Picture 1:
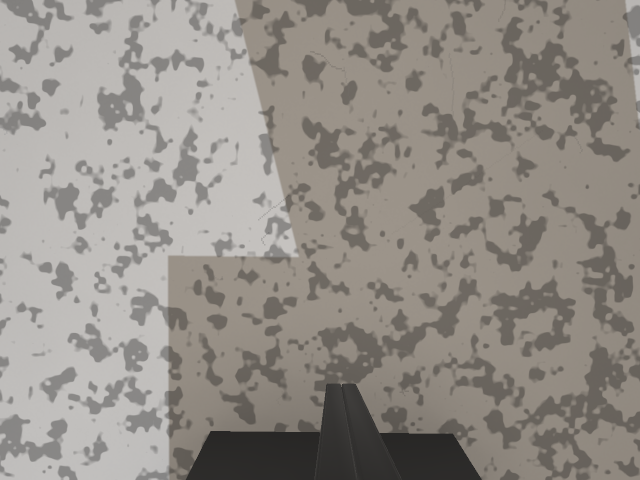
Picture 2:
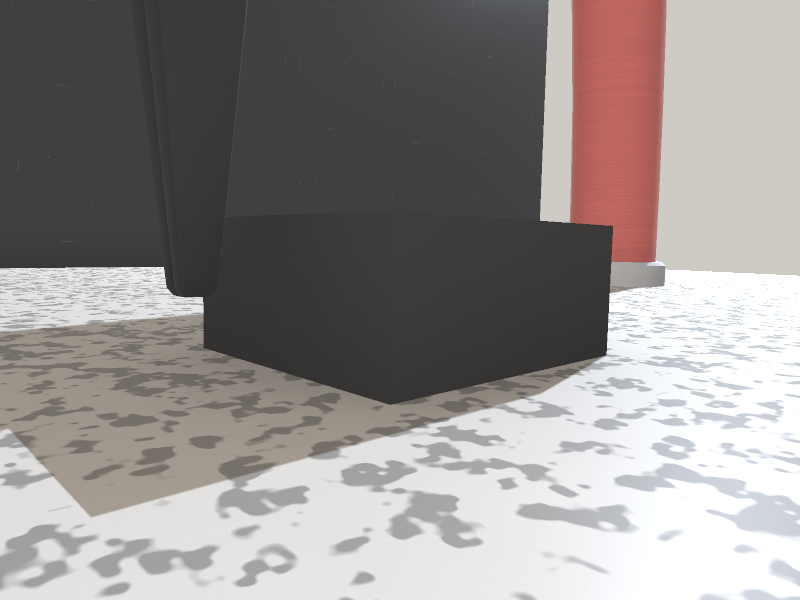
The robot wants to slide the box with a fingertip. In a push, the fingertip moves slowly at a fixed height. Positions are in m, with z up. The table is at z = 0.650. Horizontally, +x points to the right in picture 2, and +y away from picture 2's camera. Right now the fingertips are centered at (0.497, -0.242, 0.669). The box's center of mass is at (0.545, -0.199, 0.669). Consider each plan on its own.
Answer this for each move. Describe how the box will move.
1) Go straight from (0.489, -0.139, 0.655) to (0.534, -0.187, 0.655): It slides along with almost no turn.
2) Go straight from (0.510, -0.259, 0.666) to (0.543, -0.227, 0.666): It slides, and turns counterclockwise by about 10° (seen from above).
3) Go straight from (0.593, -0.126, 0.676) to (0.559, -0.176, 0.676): It slides along with almost no turn.
